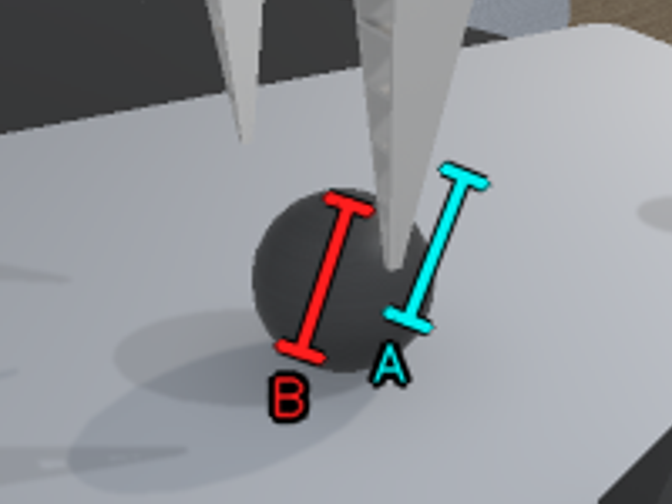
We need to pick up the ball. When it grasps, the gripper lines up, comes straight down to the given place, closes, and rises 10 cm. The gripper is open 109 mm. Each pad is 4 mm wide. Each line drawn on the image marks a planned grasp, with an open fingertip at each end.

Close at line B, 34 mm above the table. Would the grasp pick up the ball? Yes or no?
Yes
